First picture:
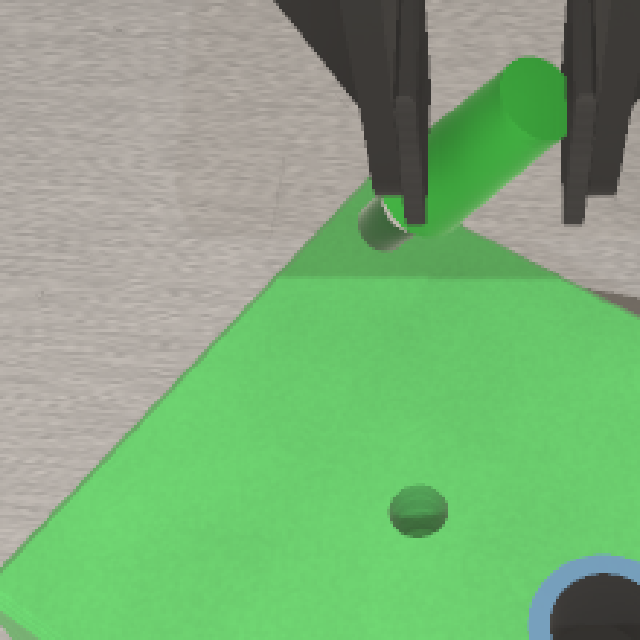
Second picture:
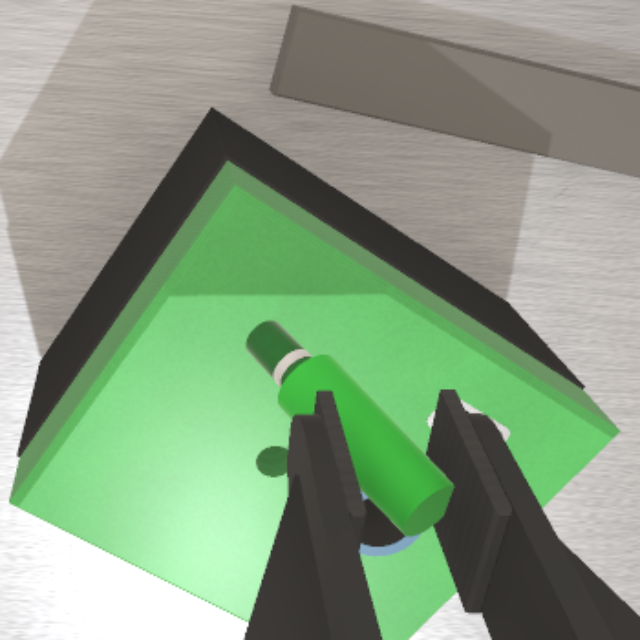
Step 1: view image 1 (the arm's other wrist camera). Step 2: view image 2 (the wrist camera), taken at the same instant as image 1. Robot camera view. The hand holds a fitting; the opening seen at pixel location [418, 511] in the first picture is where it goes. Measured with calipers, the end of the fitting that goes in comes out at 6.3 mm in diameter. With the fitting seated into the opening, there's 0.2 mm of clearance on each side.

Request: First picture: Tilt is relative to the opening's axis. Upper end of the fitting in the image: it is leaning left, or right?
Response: right

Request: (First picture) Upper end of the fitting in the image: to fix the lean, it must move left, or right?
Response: left

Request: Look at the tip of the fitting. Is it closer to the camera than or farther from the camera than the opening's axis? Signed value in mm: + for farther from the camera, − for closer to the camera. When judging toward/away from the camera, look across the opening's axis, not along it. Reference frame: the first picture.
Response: 31.5

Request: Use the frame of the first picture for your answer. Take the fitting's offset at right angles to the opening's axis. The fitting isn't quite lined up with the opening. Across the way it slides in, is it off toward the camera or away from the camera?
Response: away

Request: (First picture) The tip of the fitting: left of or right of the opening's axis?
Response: Left

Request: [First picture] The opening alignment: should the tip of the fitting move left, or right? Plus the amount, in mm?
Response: Right, 1.1 mm

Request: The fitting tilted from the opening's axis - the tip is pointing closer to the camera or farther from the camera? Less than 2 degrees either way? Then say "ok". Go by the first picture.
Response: Farther

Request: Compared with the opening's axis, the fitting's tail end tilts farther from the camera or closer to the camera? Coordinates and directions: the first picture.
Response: Closer
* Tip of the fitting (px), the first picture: [381, 227]
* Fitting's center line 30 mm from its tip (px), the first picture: [509, 123]
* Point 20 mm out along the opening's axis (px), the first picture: [409, 417]
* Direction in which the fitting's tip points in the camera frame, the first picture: [-0.46, 0.27, 0.85]
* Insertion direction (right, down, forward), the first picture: [0.03, 0.56, 0.82]
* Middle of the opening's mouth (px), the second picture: [274, 461]
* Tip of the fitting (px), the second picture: [262, 336]
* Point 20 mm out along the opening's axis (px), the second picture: [291, 537]
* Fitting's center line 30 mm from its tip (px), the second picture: [398, 477]
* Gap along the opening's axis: 11.7 mm
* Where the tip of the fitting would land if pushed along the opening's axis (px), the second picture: [253, 303]
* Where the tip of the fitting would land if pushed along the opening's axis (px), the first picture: [387, 287]

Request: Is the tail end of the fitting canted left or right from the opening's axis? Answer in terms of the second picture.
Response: Right

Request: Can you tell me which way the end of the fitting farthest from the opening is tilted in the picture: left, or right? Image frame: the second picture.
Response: Right
